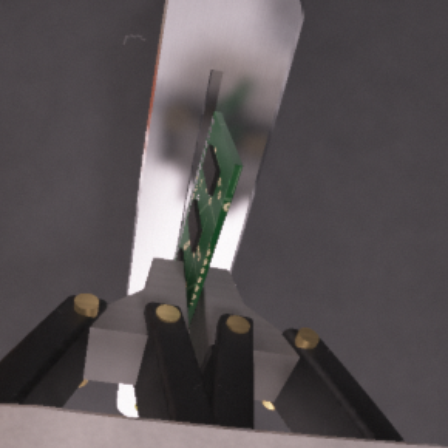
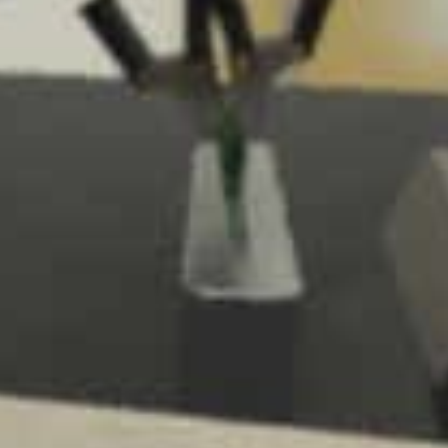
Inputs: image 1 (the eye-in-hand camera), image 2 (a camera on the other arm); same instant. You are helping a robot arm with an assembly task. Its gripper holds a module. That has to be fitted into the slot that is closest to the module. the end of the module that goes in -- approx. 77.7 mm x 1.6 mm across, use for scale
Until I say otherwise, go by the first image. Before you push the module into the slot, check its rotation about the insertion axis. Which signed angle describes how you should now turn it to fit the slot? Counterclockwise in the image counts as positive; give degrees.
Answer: +4°
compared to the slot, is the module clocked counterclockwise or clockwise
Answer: clockwise
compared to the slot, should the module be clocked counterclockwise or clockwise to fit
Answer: counterclockwise
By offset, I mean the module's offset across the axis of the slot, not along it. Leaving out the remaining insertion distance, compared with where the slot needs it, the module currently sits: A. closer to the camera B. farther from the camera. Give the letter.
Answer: B
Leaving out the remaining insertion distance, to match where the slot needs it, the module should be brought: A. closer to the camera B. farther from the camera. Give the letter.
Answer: A
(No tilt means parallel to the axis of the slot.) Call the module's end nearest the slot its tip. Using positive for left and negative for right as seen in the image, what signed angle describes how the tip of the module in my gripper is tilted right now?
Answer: 11°
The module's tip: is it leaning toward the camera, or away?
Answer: away
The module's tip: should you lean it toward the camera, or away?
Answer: toward
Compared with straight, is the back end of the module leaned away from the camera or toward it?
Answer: Toward the camera
